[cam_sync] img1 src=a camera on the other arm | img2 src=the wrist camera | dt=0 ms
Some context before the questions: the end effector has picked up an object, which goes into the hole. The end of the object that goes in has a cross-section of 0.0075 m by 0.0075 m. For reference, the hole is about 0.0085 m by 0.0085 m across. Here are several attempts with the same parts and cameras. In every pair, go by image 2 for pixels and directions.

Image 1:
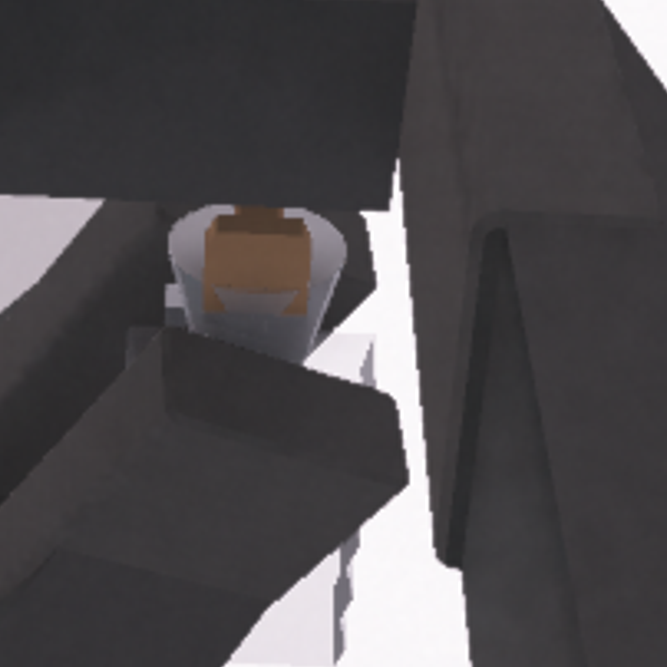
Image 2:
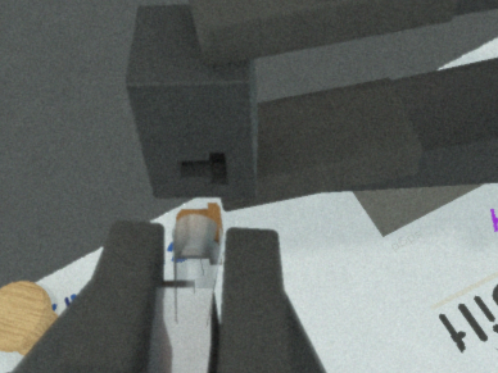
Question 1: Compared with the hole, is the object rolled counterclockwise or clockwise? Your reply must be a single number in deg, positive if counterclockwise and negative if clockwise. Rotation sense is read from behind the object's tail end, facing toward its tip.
0
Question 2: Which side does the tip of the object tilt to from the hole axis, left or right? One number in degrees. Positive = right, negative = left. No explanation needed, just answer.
0
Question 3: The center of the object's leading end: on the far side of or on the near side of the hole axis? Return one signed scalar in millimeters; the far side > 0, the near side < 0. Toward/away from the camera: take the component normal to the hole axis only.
0
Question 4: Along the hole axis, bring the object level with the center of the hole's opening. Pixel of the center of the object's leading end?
(203, 170)

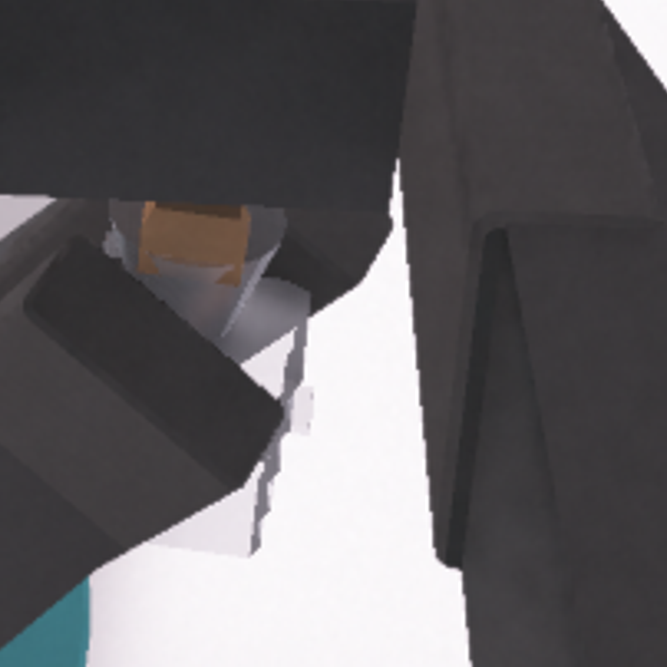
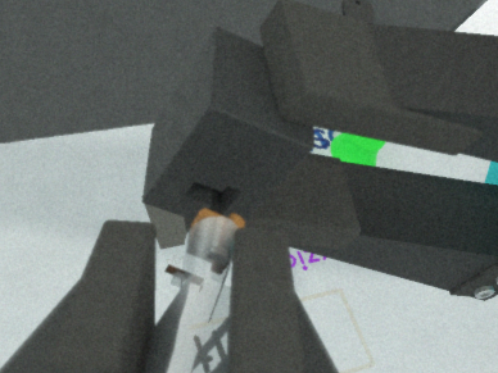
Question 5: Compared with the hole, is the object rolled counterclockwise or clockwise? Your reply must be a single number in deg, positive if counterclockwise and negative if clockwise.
4
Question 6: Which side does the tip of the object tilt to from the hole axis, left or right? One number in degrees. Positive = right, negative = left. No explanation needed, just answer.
7
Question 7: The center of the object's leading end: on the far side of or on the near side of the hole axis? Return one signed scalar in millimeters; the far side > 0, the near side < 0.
-3
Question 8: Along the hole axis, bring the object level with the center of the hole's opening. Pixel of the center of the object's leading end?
(219, 184)
